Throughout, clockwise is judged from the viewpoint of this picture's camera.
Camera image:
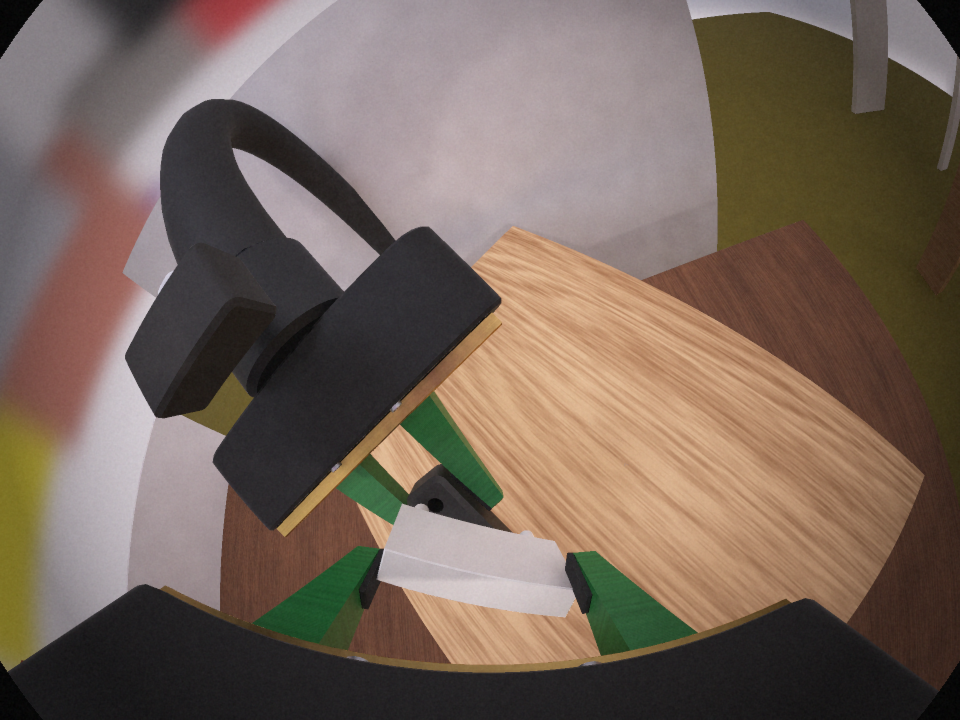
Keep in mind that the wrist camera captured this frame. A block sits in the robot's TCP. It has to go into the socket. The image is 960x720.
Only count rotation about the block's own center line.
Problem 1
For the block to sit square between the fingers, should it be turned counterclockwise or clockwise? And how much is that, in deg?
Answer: Counterclockwise, 16°

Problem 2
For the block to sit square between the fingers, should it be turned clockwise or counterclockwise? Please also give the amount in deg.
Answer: Counterclockwise, 16°
